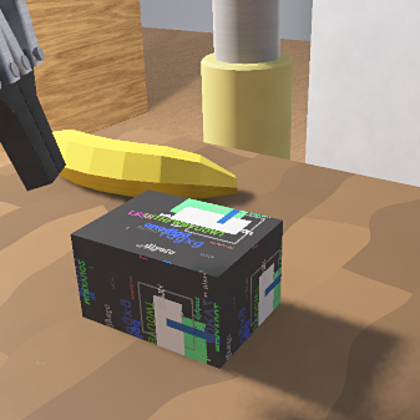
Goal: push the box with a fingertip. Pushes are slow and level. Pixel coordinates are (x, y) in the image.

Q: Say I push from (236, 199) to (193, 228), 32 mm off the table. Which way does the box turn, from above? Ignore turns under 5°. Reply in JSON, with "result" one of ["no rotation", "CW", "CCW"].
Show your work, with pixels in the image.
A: In the image, it goes mostly left.
The center of mass is at (180, 269). Projected to the push's height, it's at (178, 239).
The push's line passes through the center of mass.
Pushing left, through the center of mass, slides it with almost no turn.
Answer: {"result": "no rotation"}
